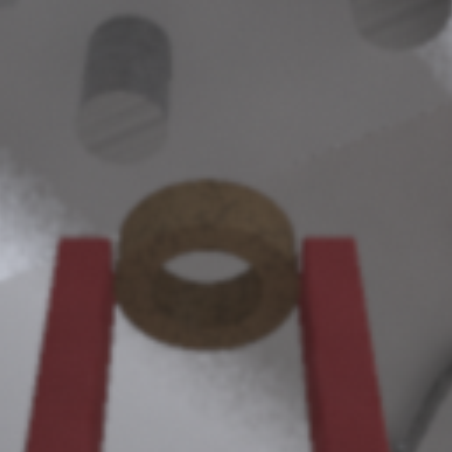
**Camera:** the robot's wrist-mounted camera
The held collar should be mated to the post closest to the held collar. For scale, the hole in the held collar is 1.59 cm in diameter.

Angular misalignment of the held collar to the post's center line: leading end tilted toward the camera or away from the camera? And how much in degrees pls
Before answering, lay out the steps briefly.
If it were straight, the held collar would be seen about 45° from end-on
It's seen about 45° from end-on
Its back end leans 45 - 45 = 0°
=> 0°
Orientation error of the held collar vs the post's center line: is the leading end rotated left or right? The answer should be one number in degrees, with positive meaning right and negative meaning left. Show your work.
Leading end at (206, 244)
10 mm back along its center line: (206, 295)
If it were straight, that would be at (206, 295)
The difference has a component of 0.0 px right
At about 7.19 px/mm, that's 0.0 / 7.19 = 0.0 mm
Its back end leans asin(0.0 / 10) = 0° that way
=> 0
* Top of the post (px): (121, 129)
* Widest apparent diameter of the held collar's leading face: 176 px
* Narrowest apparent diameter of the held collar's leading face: 125 px
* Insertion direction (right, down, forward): [0.00, -0.63, 0.78]
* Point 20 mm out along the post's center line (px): (113, 211)
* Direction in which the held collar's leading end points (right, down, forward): [0.00, -0.63, 0.77]
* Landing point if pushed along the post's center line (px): (206, 135)
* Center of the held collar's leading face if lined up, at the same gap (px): (110, 238)
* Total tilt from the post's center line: 0°
